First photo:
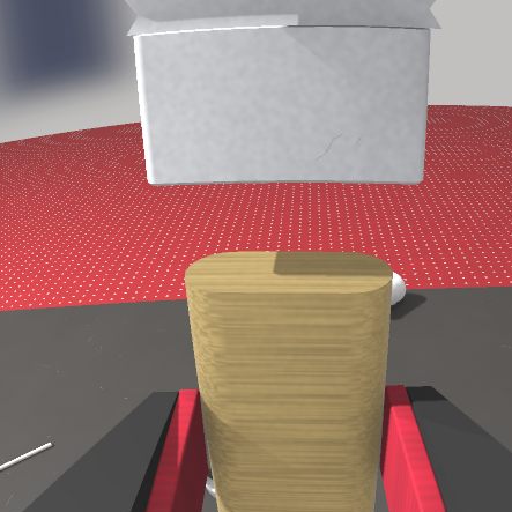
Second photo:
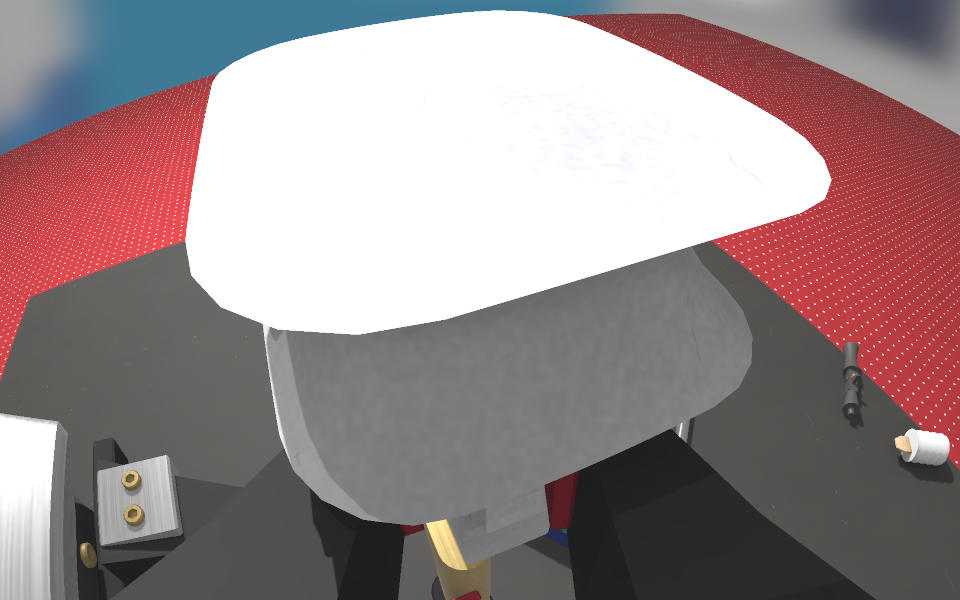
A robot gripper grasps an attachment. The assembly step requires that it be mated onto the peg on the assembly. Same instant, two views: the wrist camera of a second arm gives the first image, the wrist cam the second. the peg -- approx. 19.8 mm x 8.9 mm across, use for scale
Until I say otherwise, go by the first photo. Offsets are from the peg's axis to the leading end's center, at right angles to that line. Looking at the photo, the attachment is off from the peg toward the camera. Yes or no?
No
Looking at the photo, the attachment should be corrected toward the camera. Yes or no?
Yes
